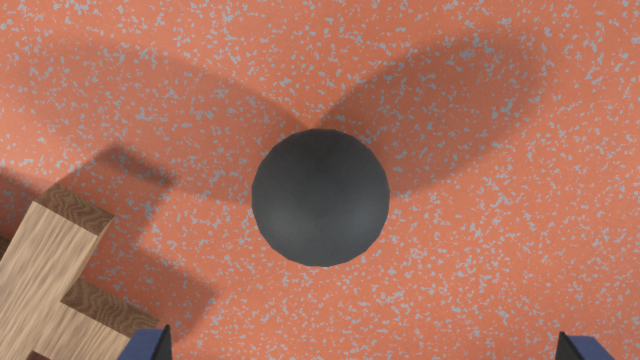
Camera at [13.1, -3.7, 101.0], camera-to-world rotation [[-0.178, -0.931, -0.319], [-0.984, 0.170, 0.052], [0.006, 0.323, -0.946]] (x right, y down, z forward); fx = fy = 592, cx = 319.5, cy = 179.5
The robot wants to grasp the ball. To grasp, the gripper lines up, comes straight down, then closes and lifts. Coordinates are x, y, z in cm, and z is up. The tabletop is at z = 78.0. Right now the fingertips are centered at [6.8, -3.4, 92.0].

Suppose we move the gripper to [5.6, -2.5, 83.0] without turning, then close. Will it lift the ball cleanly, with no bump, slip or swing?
No.

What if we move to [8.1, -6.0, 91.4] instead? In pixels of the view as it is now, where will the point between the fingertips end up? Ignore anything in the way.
[493, 246]
